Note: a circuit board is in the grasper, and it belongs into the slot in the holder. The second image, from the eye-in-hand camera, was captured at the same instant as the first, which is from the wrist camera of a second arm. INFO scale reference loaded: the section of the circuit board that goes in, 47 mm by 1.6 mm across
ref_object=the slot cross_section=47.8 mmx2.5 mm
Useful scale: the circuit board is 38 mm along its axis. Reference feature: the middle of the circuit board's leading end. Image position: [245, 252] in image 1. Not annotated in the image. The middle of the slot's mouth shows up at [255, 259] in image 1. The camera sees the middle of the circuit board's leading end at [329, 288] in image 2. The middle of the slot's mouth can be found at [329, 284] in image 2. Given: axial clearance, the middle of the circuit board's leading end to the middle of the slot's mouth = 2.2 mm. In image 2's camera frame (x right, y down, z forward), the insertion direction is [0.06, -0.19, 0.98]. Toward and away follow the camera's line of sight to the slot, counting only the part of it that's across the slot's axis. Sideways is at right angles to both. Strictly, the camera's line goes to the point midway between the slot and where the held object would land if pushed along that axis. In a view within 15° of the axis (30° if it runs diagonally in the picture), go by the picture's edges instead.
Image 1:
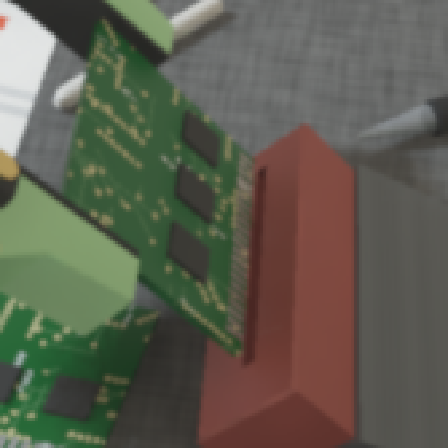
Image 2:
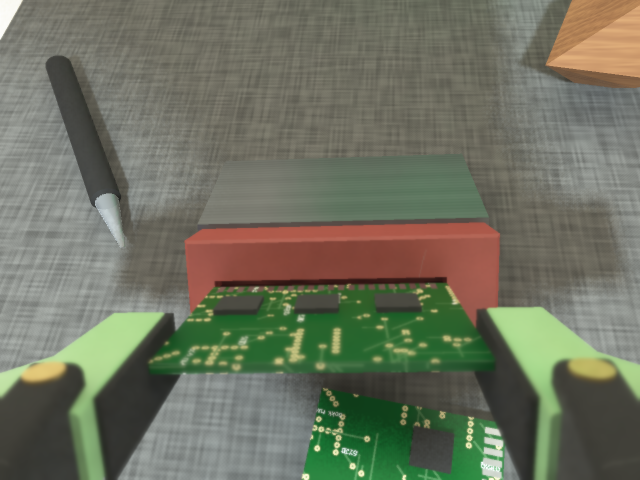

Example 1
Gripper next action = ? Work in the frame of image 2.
It's lined up and straight, so push it straight in.
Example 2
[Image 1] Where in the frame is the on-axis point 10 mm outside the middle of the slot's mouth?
[215, 224]
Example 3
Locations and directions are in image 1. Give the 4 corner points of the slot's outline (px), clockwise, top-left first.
[256, 171], [266, 165], [254, 361], [242, 367]
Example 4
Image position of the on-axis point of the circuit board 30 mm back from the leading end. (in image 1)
[118, 143]
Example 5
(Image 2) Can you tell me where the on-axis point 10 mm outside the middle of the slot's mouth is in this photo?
[327, 299]
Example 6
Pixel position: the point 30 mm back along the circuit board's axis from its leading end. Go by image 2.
[321, 344]
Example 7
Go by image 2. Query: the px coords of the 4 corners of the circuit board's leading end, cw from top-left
[216, 286], [444, 282], [444, 290], [216, 294]
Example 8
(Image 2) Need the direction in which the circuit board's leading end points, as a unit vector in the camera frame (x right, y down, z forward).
[0.05, -0.19, 0.98]
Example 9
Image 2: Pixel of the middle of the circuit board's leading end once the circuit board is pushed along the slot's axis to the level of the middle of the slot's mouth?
[329, 285]
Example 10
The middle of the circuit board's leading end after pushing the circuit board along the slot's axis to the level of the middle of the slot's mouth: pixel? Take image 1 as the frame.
[254, 260]
